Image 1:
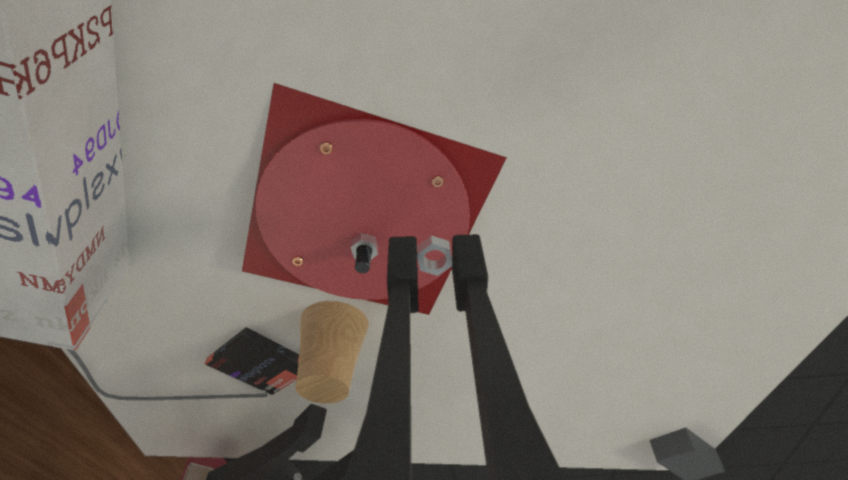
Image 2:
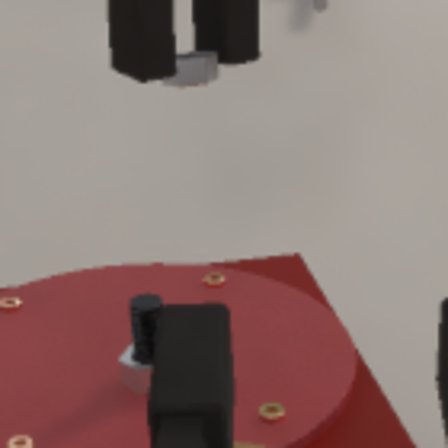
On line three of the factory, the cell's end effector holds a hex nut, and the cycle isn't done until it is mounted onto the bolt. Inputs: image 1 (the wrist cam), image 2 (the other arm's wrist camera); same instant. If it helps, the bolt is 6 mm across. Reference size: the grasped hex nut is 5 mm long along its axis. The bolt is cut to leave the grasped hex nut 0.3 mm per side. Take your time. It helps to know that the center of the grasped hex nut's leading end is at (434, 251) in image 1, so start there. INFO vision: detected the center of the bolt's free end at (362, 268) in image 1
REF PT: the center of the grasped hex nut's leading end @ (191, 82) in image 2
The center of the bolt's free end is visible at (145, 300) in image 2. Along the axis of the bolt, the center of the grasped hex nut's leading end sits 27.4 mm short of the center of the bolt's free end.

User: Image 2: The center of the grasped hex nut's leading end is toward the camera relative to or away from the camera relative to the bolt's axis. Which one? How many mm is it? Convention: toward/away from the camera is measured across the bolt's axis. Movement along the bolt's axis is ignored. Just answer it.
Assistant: Away, 36.9 mm
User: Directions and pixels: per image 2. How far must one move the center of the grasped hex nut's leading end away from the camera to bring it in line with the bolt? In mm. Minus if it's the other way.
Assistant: -36.9
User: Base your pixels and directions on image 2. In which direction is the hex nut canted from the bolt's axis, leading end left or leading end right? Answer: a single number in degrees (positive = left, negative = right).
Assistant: -3
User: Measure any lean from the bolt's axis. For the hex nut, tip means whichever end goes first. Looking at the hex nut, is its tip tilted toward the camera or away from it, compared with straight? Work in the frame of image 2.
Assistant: toward
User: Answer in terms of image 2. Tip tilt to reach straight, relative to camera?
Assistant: 6° away from the camera.
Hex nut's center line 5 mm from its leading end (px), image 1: (434, 259)
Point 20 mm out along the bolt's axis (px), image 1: (357, 304)
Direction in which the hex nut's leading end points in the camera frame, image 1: [-0.02, -0.49, 0.87]
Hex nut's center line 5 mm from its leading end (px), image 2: (188, 56)
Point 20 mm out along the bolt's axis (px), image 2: (137, 190)
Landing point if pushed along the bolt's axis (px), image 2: (197, 215)
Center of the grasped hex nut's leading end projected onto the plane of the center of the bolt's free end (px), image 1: (430, 203)
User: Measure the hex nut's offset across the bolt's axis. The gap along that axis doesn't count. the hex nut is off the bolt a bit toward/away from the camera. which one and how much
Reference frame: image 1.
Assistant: toward, 30.0 mm
